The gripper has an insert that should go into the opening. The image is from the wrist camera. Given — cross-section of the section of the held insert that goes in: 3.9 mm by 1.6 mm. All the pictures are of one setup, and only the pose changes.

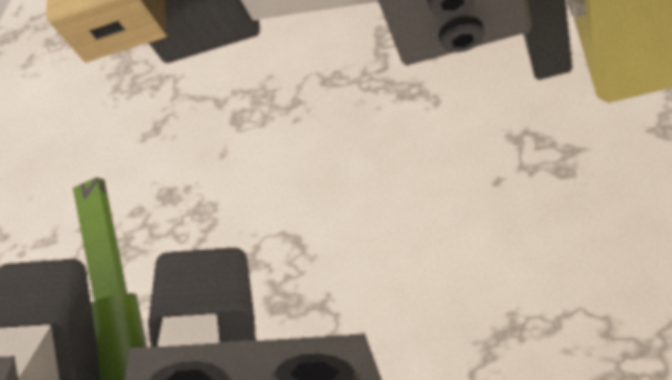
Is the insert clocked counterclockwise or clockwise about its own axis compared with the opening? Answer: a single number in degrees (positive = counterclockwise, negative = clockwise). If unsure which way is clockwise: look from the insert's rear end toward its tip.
11
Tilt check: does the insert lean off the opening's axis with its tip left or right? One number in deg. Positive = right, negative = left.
-11
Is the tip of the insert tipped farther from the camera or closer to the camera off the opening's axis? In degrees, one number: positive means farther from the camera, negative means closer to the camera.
-11
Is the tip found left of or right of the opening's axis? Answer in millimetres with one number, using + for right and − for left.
-2.3
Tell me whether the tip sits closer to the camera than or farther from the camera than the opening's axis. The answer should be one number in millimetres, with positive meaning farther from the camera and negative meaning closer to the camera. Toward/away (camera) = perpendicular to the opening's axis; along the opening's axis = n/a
1.4
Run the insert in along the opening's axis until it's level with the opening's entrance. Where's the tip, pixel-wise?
[89, 37]
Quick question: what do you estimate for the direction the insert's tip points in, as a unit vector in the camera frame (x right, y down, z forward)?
[-0.20, -0.94, 0.27]

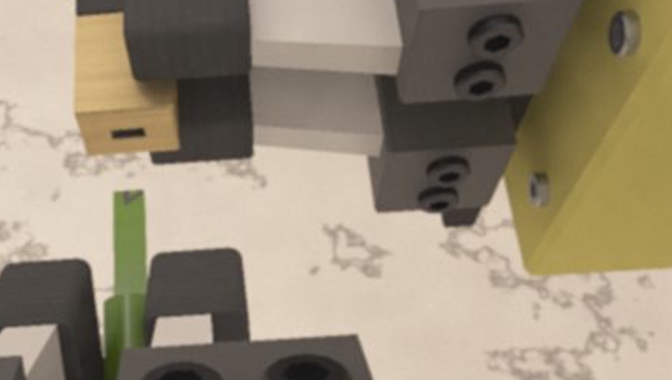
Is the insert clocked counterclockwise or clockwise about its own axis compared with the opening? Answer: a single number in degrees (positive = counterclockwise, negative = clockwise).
0
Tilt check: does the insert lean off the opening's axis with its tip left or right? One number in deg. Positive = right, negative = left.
0
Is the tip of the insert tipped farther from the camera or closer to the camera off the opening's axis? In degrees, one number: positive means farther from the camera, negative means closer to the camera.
0
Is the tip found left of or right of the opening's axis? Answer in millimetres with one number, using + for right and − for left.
0.0
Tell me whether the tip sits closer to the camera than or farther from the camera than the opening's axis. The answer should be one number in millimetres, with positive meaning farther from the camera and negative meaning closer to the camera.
0.0
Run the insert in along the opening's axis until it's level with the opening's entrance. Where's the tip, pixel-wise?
[128, 133]
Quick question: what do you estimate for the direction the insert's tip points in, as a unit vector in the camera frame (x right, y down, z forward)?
[-0.03, -0.89, 0.46]
